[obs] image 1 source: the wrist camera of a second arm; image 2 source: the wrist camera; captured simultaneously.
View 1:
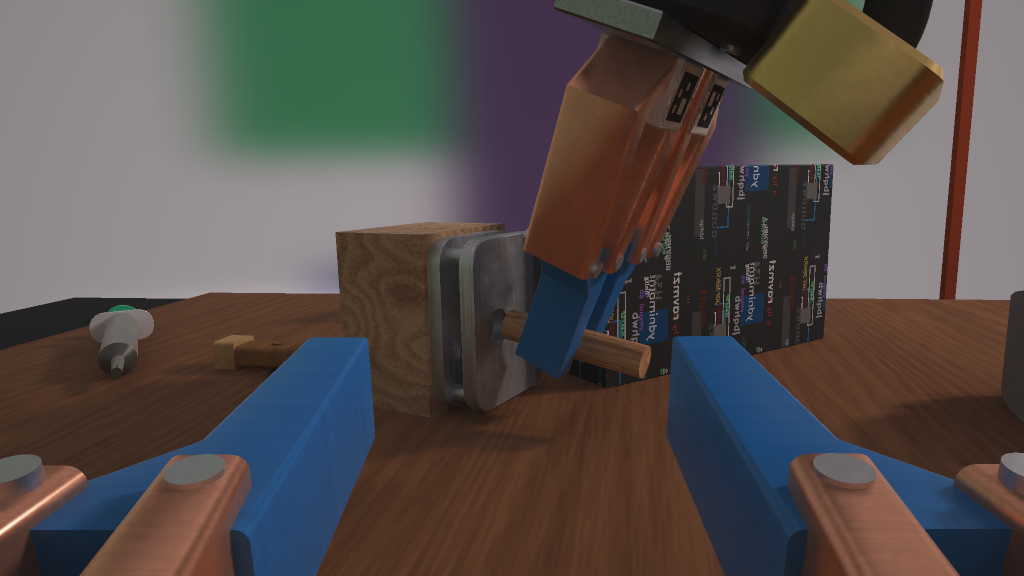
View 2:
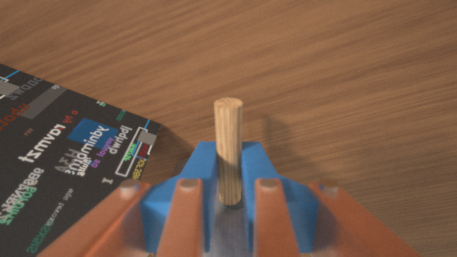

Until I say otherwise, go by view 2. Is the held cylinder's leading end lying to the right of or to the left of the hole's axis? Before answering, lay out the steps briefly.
Tip at (230, 196), hole at (234, 199)
Gap along the axis ≈ 3.0 mm
Pushed straight in, it lands at (230, 200)
Its miss has a component of 4.4 px to the left
Scale that way ≈ 2.14 px/mm
Offset = 4.4 / 2.14 = 2.1 mm
=> left
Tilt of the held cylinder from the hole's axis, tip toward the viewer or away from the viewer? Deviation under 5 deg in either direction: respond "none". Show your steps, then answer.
If it were straight, the held cylinder would be seen about 33° from end-on
It's seen about 42° from end-on
Its back end leans 42 - 33 = 9° away from the viewer, so its tip points toward the viewer
=> toward
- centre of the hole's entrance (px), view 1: (498, 326)
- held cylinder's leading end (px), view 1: (509, 324)
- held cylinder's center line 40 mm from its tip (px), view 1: (624, 356)
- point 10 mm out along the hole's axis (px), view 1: (525, 329)
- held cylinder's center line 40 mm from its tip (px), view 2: (228, 119)
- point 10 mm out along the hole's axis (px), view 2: (234, 186)
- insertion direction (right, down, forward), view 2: [0.01, 0.77, 0.64]
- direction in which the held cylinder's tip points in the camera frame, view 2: [0.02, 0.86, 0.51]
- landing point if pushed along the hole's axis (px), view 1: (501, 323)
